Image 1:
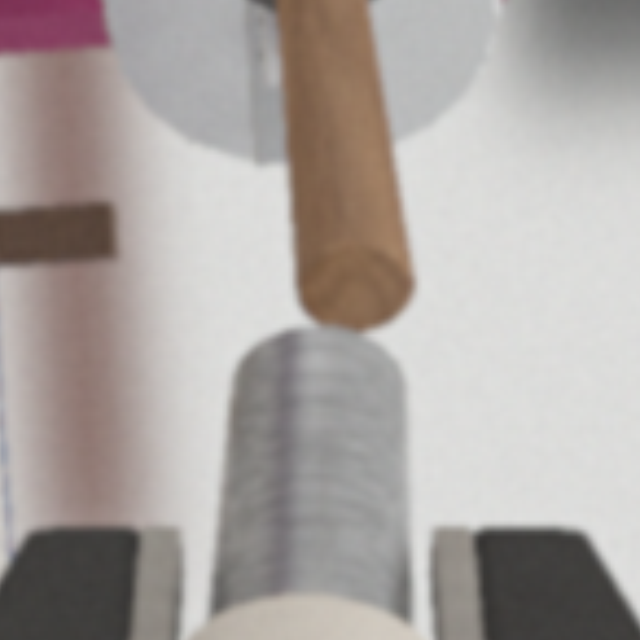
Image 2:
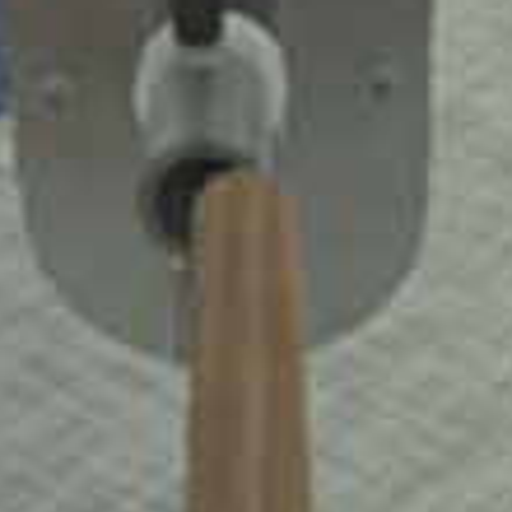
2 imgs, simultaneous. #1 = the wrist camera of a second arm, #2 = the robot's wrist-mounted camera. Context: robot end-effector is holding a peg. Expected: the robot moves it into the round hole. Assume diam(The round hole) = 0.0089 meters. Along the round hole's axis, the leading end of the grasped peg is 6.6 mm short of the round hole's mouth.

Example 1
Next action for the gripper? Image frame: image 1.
Tilt the peg's tail end 4° right, pivoting on its tip. Shift the peg 2.3 mm left and 3.5 mm away from the camera. Then slide it straight in.
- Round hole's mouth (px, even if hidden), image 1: [319, 395]
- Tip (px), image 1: [356, 290]
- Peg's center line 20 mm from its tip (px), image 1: [337, 131]
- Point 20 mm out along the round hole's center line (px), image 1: [325, 219]
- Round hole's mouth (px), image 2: [204, 203]
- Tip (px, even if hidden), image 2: [244, 211]
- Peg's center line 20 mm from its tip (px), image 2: [246, 353]
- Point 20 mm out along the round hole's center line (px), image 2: [198, 319]
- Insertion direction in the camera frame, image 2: [-0.01, -0.54, 0.84]
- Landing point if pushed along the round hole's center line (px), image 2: [244, 177]
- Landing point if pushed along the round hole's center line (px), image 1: [355, 354]
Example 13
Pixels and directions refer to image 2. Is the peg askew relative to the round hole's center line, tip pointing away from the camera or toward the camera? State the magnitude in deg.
Toward, 4°
